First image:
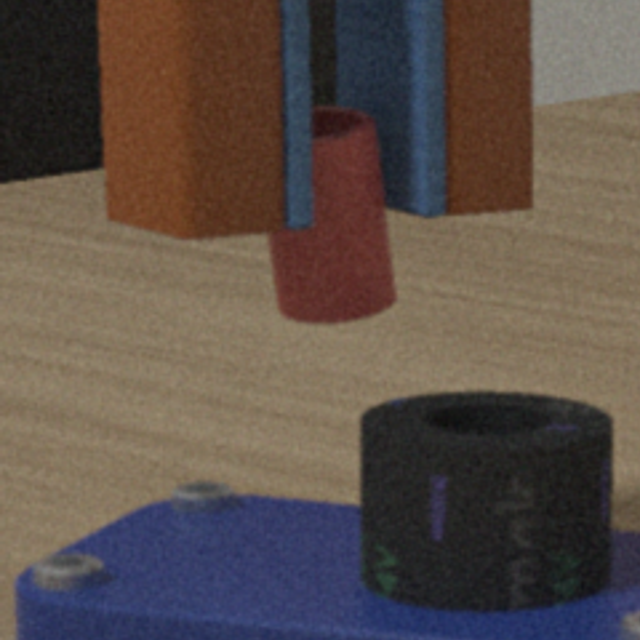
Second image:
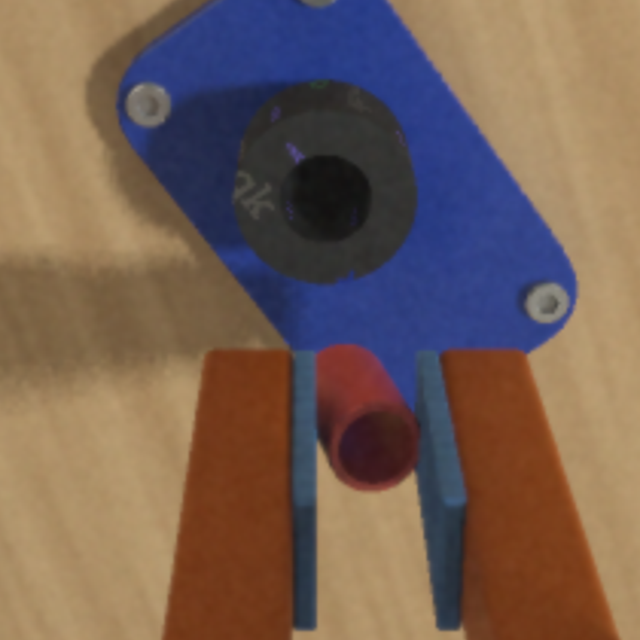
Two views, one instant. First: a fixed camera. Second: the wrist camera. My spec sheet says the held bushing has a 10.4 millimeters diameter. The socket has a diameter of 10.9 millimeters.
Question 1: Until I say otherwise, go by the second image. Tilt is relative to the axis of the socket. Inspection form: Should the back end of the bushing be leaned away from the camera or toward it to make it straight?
The back end should be leaned 3.8° away from the camera.
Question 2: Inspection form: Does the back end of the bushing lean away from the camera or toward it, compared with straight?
The back end leans 3.8° toward the camera.
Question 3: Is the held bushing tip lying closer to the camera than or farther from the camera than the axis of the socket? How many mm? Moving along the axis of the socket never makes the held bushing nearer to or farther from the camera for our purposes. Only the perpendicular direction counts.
farther, 21 mm
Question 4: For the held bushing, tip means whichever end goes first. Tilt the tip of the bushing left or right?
Right
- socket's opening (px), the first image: (488, 419)
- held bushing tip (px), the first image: (337, 302)
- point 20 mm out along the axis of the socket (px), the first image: (489, 193)
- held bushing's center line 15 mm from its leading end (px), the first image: (316, 145)
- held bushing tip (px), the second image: (342, 386)
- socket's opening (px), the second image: (325, 199)
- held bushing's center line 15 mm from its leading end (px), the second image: (372, 439)
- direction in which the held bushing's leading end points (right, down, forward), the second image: [-0.19, -0.22, 0.96]
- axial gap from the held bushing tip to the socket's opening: 7 mm
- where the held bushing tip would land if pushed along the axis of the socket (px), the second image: (340, 360)
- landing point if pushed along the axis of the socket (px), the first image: (338, 376)
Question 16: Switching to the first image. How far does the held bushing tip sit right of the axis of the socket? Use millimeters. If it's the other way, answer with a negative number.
-13
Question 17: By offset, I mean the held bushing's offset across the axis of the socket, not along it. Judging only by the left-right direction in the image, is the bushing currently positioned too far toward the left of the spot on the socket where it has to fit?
Yes
